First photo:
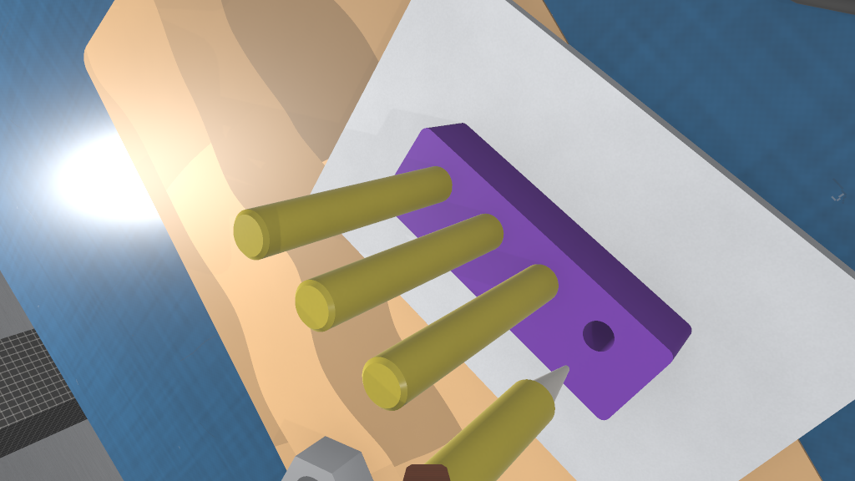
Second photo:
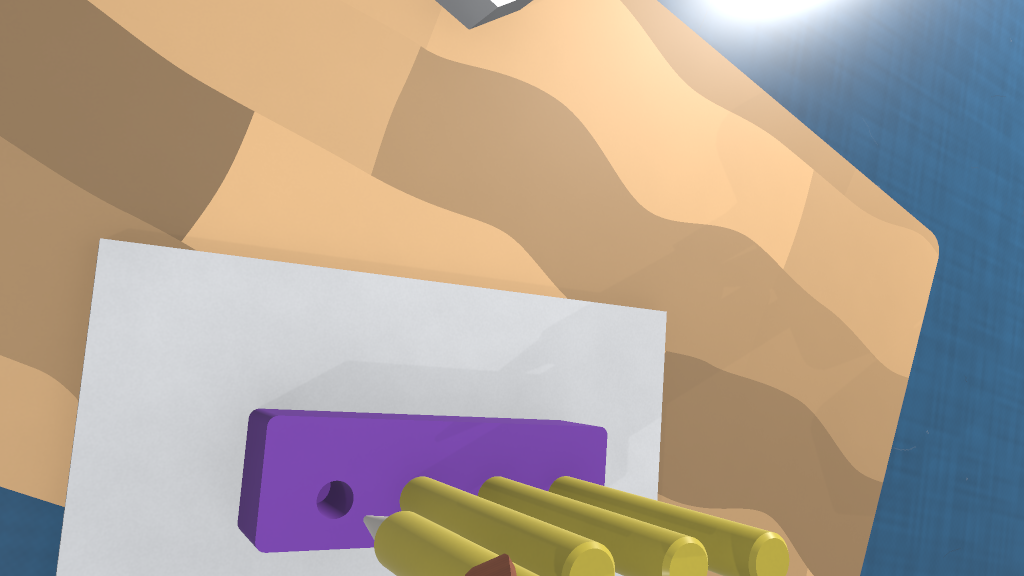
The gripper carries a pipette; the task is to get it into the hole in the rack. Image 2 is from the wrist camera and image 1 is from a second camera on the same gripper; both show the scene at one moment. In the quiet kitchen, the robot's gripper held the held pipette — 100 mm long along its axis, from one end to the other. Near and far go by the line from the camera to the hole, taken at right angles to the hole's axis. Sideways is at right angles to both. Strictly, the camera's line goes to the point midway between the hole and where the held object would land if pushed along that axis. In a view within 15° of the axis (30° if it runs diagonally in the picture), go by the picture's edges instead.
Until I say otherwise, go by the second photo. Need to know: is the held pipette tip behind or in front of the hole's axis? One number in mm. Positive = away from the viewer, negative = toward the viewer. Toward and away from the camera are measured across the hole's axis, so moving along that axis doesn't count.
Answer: -0.2

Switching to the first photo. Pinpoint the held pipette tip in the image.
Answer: (566, 368)

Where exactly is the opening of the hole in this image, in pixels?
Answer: (598, 336)

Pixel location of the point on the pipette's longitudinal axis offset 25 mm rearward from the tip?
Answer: (525, 409)

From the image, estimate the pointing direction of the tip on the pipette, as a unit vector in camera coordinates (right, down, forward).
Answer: [0.55, -0.22, 0.80]

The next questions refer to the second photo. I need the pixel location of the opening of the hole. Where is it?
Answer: (335, 499)

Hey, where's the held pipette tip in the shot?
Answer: (367, 519)

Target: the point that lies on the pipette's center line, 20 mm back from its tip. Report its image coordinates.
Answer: (399, 539)

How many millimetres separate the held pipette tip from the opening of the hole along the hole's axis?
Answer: 24.8 mm

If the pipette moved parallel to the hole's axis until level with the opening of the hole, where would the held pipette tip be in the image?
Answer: (334, 499)

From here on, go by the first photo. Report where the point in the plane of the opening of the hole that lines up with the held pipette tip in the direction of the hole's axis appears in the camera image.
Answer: (598, 336)
